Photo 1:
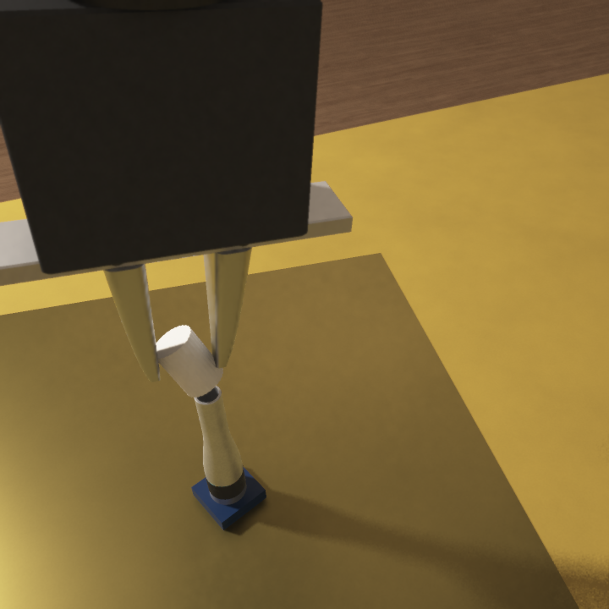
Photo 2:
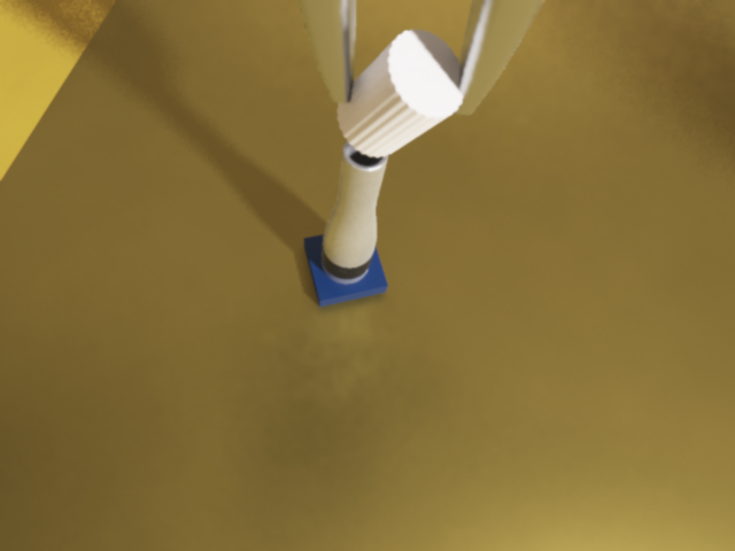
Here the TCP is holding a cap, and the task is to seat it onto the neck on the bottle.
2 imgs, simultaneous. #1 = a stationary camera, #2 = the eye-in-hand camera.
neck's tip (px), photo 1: x=207, y=393
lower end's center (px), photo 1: x=204, y=380
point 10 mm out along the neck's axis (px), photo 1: x=203, y=375
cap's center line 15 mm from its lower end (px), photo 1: x=180, y=352
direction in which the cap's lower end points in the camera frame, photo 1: [0.47, 0.72, 0.52]
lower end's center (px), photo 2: x=371, y=120
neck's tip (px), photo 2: x=365, y=150
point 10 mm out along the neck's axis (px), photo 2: x=371, y=120
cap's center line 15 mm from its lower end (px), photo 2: x=410, y=88
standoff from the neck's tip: 8.5 mm
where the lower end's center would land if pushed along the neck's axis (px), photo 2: x=366, y=145
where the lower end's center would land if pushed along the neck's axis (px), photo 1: x=208, y=396
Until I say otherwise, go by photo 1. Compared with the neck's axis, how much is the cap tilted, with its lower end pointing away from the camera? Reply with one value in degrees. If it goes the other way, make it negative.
-11
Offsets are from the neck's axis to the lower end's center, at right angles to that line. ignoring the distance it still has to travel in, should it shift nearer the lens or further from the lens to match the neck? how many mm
further from the lens, 1.3 mm
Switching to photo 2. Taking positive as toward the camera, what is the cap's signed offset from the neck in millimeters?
-1.3 mm
